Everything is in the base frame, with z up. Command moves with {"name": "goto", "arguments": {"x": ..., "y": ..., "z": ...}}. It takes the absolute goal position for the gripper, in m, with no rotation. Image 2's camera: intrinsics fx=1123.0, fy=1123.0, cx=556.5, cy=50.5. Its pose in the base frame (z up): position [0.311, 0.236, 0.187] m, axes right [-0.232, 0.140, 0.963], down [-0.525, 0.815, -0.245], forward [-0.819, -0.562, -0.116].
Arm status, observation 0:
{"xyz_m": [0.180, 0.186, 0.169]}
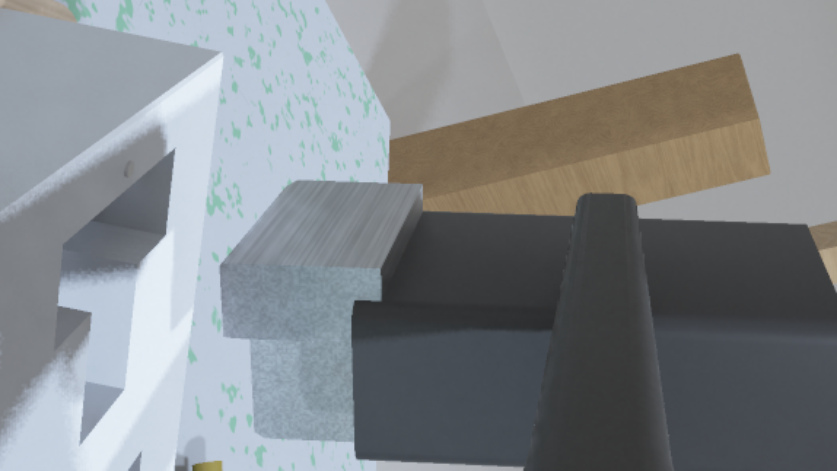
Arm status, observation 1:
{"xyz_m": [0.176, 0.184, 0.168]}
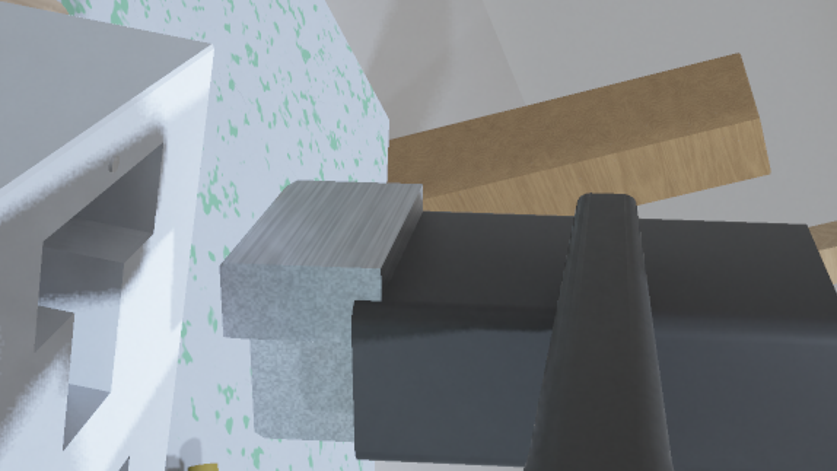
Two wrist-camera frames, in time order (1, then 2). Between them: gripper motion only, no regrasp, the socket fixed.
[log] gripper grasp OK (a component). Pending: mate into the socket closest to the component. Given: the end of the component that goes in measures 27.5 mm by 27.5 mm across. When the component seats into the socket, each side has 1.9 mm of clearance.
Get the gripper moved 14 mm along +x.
{"name": "goto", "arguments": {"x": 0.190, "y": 0.184, "z": 0.168}}
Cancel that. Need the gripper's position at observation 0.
[0.180, 0.186, 0.169]
